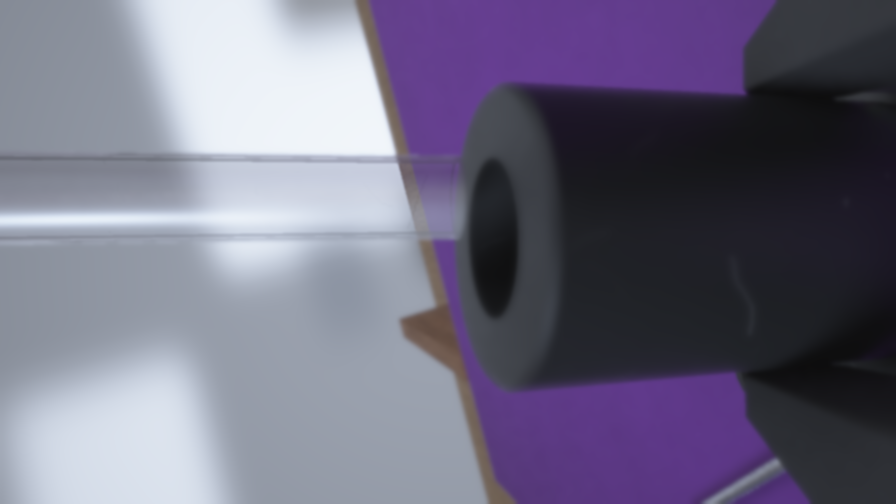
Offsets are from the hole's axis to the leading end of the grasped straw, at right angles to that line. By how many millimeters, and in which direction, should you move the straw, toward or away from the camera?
2 mm toward the camera
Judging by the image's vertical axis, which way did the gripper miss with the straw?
Up
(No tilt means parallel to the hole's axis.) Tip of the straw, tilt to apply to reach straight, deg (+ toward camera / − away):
-4.0°
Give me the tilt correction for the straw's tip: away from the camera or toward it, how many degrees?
Away from the camera, 4.0°
